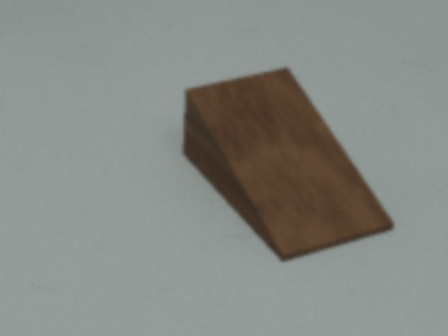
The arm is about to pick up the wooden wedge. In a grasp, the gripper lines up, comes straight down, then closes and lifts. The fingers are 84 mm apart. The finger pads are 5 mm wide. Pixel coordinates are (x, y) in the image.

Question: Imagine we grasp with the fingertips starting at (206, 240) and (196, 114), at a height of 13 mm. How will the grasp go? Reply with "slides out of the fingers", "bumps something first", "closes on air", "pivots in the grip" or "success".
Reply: slides out of the fingers
